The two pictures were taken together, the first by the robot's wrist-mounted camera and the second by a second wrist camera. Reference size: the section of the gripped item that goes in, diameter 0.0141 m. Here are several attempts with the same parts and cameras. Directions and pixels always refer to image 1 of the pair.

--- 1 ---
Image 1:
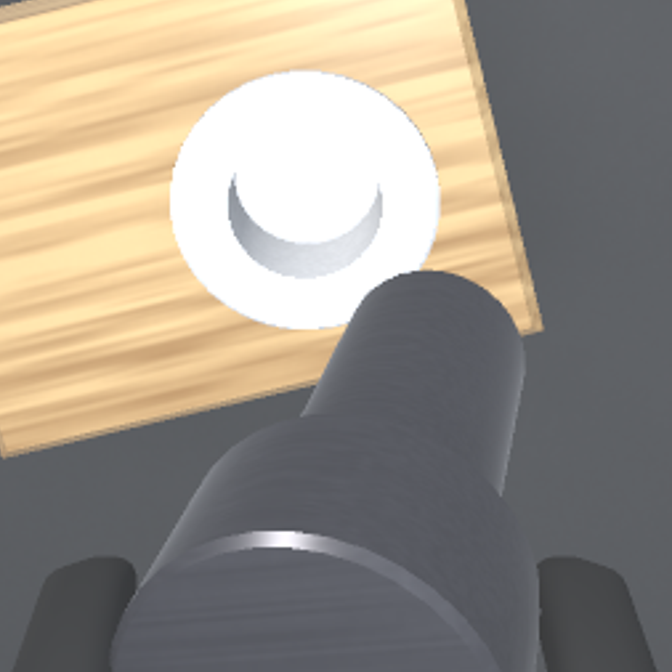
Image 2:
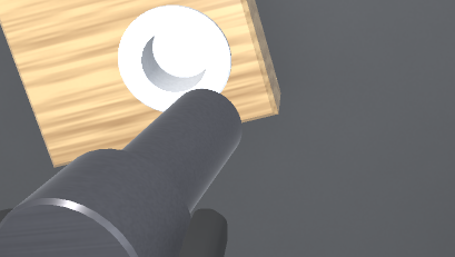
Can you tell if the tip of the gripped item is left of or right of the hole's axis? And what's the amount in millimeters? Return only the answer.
Right, 10.2 mm

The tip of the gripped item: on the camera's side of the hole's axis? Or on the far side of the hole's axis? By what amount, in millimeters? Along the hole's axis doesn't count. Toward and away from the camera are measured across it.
Far side, 5.7 mm
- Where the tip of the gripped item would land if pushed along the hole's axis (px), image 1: (417, 257)

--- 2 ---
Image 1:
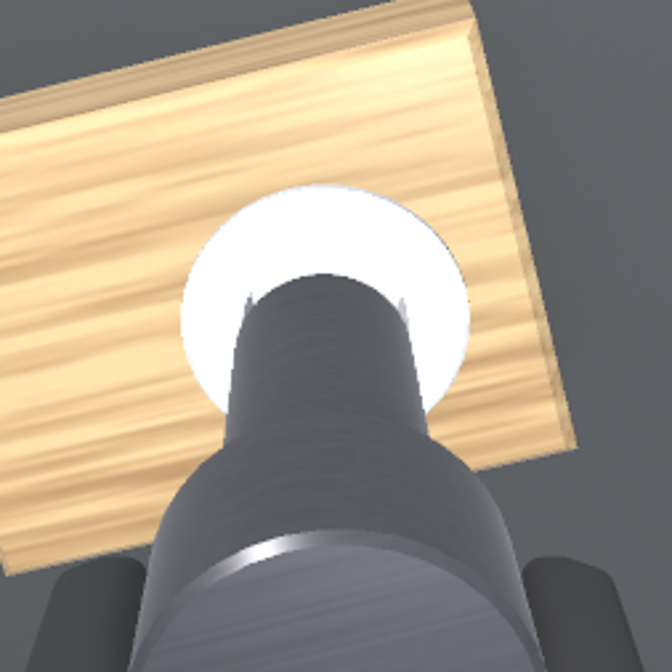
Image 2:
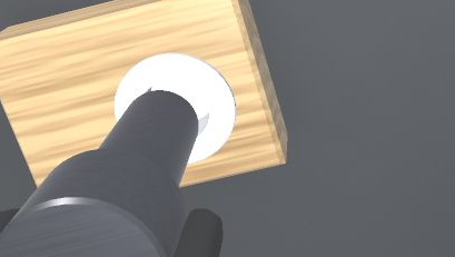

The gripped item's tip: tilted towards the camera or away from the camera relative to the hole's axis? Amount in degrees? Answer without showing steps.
Away, 4.1°

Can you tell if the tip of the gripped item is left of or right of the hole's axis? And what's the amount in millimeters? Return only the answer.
Left, 0.1 mm

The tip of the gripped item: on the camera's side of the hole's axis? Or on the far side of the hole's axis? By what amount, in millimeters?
Camera's side, 2.4 mm
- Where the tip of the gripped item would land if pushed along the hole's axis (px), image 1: (324, 300)

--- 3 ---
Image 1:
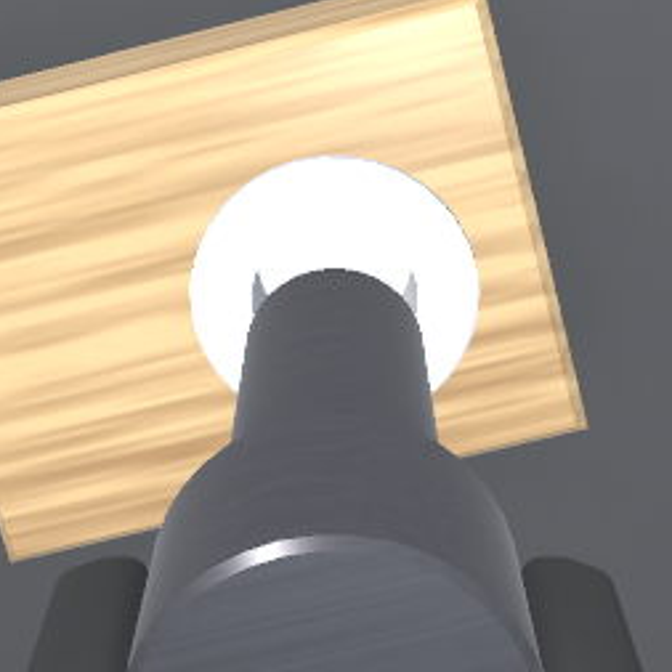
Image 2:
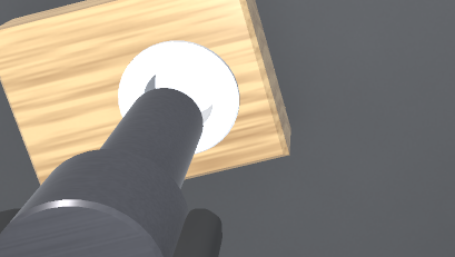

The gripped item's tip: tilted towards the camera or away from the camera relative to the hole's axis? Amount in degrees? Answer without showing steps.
0.0°

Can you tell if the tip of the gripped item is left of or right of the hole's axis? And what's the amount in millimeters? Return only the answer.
0.0 mm

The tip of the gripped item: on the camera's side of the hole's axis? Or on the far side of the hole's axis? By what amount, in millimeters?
0.0 mm
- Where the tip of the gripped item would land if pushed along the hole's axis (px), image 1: (334, 298)

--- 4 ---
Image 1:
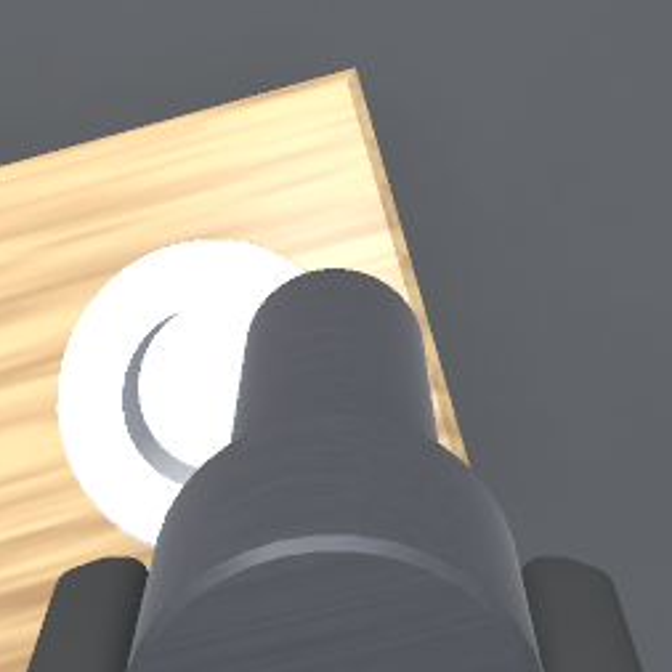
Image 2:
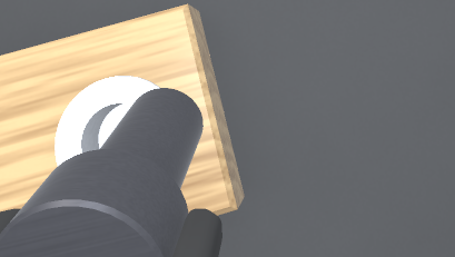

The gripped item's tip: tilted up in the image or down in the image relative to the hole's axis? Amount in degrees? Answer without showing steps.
Up, 21.8°

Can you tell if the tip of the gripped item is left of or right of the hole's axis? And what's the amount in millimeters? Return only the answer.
Right, 10.1 mm

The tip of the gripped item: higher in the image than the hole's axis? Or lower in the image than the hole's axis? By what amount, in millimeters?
Higher, 3.7 mm
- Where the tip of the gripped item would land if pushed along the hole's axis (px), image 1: (334, 348)

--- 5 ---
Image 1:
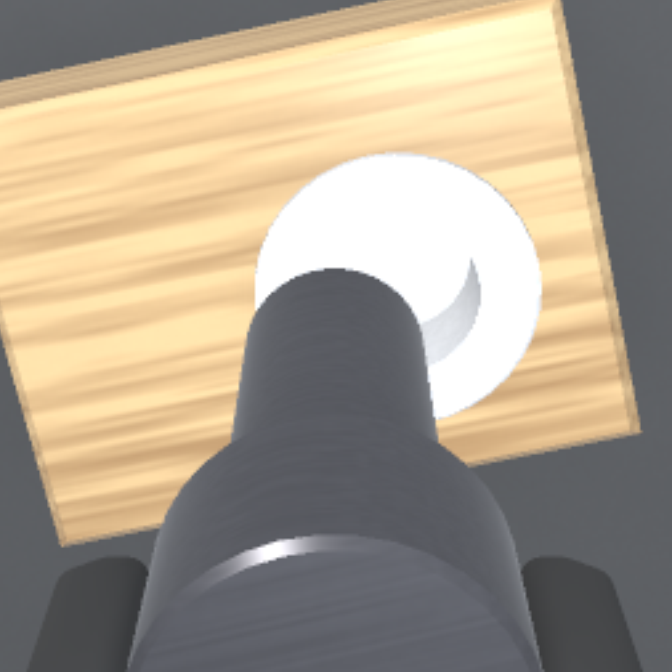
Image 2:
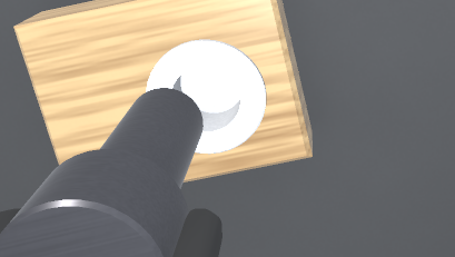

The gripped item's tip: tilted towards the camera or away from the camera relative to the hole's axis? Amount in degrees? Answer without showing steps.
0.0°

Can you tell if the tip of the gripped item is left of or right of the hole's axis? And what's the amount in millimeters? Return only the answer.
Left, 5.5 mm

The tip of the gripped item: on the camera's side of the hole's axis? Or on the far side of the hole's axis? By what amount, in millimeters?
Camera's side, 0.4 mm
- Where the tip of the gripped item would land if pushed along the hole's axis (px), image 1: (334, 295)

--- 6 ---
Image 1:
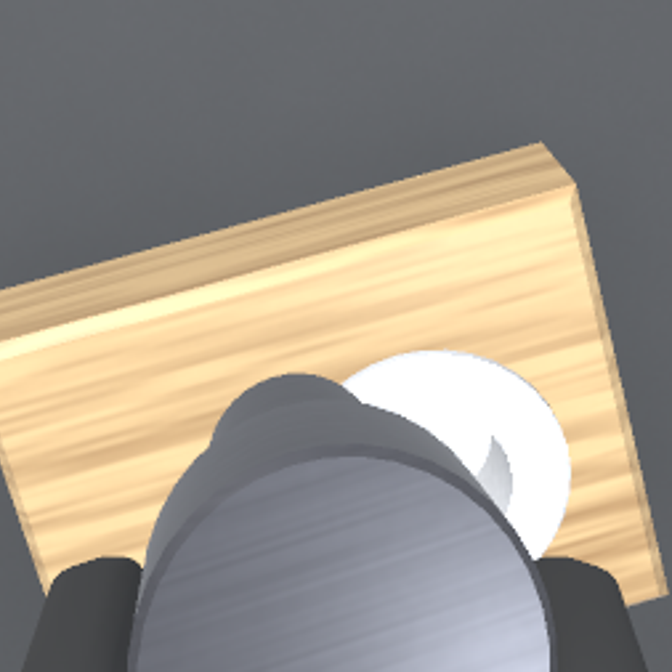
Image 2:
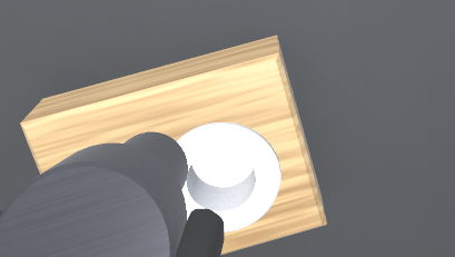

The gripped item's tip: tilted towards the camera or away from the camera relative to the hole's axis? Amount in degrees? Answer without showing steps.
Away, 17.1°

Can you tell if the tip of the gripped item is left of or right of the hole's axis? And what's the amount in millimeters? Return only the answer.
Left, 10.6 mm

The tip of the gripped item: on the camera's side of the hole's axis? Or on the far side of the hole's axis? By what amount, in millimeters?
Camera's side, 10.7 mm
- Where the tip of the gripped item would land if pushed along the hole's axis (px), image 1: (289, 406)
